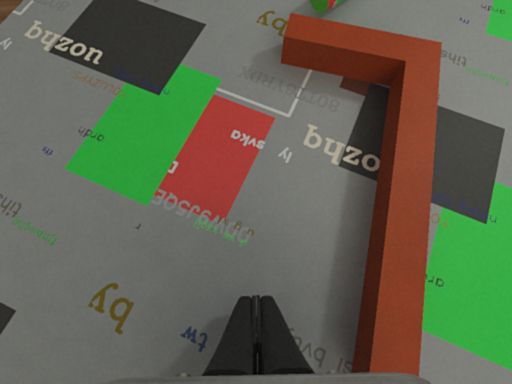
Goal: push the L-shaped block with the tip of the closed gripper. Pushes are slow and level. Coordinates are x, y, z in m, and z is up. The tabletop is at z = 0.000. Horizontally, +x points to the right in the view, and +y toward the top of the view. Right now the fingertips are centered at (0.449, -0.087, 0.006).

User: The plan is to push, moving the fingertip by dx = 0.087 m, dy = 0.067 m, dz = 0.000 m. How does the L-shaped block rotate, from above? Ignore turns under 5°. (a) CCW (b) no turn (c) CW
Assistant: a

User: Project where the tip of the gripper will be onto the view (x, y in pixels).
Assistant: (433, 165)

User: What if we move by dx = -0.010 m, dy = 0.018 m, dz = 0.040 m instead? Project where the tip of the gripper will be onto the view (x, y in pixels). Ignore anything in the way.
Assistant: (223, 252)

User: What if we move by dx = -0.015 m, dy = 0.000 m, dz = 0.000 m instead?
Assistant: (218, 312)
